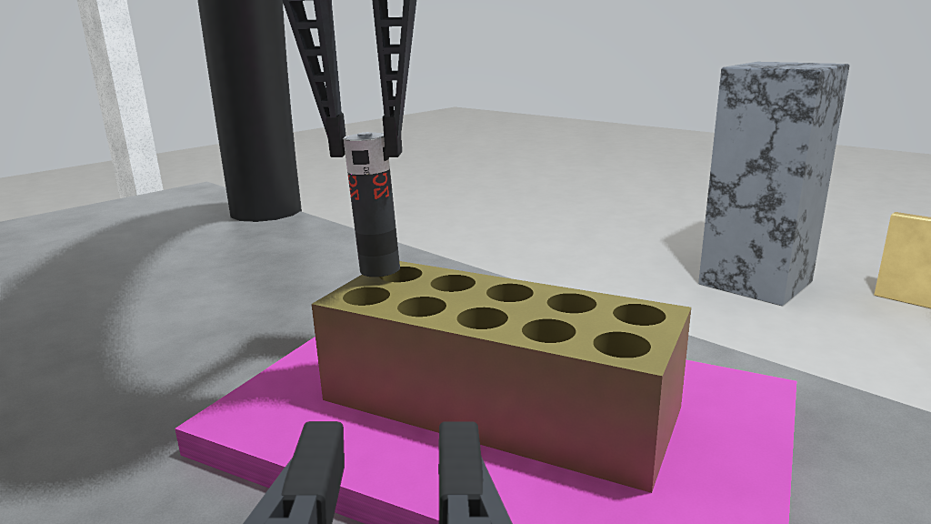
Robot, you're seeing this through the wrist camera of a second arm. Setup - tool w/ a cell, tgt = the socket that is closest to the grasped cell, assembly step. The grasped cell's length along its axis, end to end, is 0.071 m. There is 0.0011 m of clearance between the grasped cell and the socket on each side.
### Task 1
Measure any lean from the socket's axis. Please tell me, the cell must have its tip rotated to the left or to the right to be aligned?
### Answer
To the left.

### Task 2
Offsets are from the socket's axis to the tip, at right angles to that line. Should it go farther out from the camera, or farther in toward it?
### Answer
Farther out from the camera, 3.3 mm.

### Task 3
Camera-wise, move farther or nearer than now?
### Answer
Farther

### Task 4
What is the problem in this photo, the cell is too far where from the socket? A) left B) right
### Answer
A
